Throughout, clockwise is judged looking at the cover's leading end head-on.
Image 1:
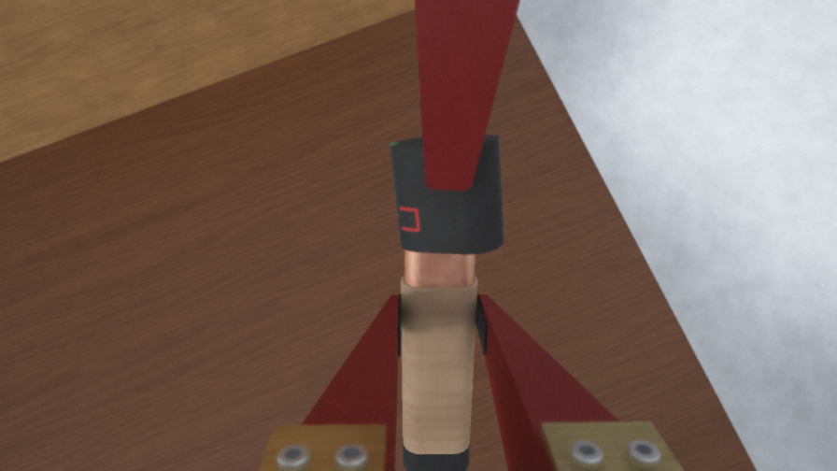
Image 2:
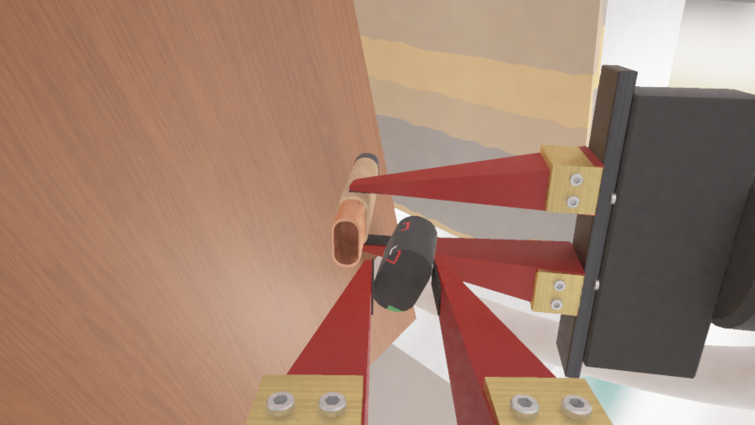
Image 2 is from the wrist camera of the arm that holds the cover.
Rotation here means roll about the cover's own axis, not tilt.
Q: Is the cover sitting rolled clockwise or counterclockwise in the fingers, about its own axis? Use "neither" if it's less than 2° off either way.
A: counterclockwise

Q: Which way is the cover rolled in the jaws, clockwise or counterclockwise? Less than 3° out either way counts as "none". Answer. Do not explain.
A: counterclockwise
